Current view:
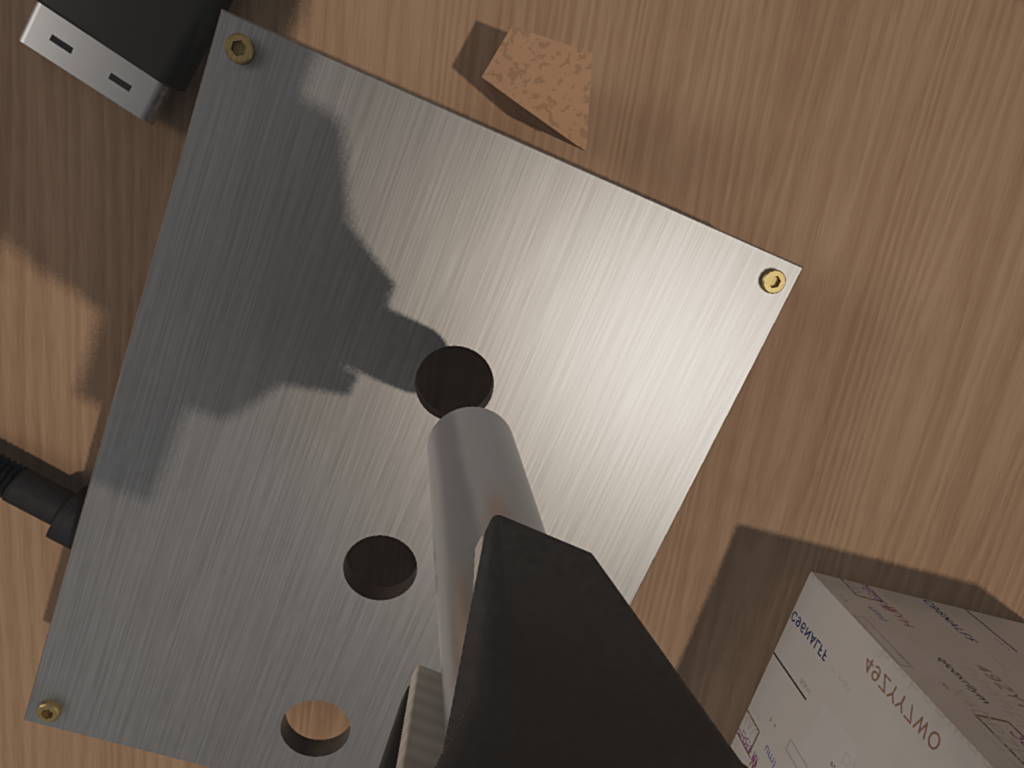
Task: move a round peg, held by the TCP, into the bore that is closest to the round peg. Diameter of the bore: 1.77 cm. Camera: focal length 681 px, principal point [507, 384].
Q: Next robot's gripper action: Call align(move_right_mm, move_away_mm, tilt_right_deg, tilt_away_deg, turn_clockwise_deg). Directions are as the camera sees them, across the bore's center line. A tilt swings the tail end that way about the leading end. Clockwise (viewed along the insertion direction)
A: align(-2.9, -2.0, -4, -6, 0)
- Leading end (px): [470, 446]
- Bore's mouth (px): [454, 384]
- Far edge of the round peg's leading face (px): [471, 485]
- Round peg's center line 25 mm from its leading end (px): [486, 524]
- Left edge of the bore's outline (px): [415, 385]
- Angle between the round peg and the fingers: 10 degrees
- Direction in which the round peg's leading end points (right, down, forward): [-0.14, -0.36, 0.92]
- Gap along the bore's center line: 34 mm
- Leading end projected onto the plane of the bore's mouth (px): [467, 392]
